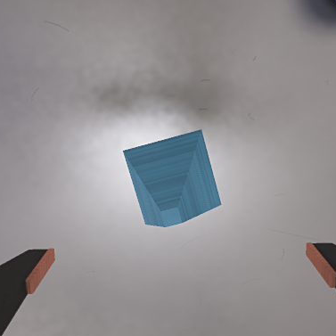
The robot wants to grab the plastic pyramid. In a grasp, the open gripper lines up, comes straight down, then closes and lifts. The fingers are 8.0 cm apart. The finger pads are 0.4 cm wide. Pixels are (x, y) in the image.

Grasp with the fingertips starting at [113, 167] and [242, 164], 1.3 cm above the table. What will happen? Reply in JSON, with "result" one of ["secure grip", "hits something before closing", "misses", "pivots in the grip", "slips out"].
{"result": "secure grip"}
